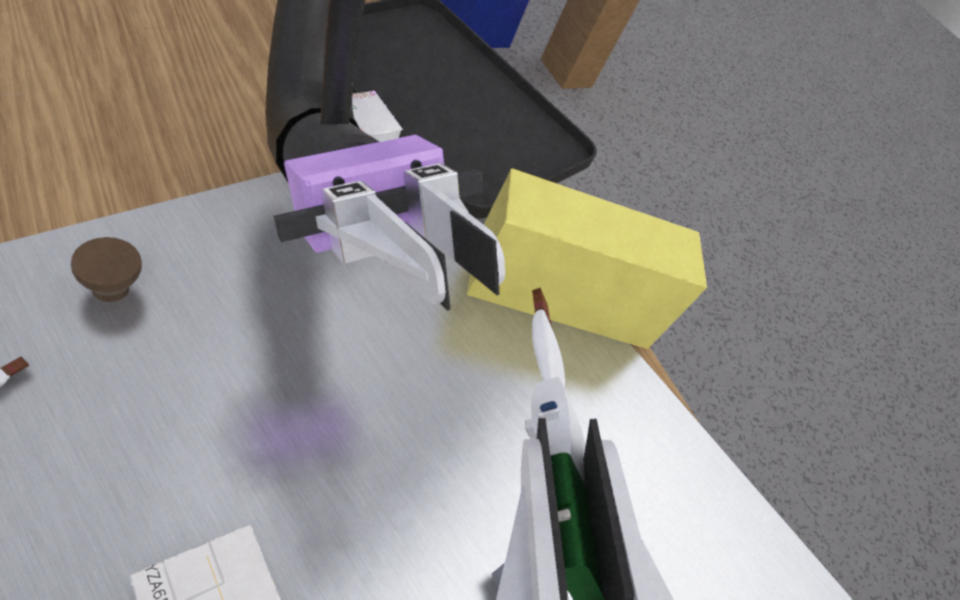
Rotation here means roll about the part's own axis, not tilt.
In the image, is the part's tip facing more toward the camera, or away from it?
Away
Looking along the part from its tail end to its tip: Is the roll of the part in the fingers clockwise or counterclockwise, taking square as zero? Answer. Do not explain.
Counterclockwise
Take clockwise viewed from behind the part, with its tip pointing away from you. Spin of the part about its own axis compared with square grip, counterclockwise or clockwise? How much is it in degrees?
Counterclockwise, 22.9°
